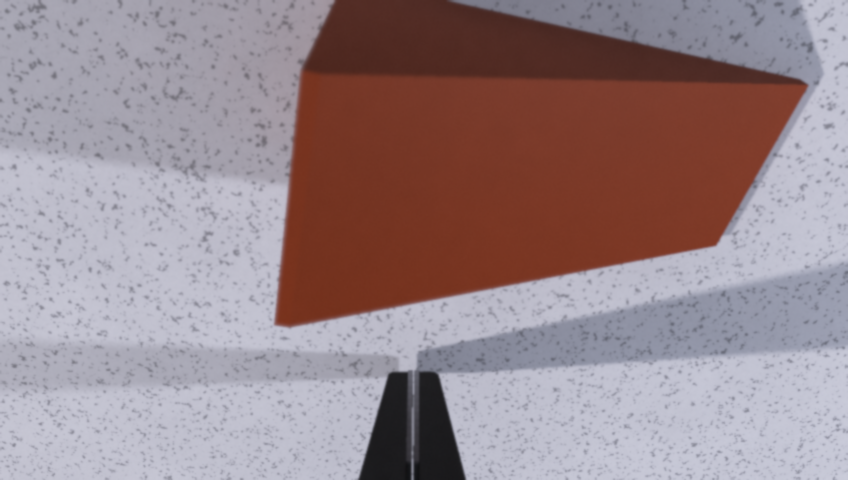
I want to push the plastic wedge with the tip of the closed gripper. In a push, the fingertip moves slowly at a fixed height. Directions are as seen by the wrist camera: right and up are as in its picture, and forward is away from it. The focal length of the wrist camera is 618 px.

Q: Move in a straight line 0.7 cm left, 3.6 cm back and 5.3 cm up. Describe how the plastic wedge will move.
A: It slides, and turns clockwise by about 25° (seen from above).
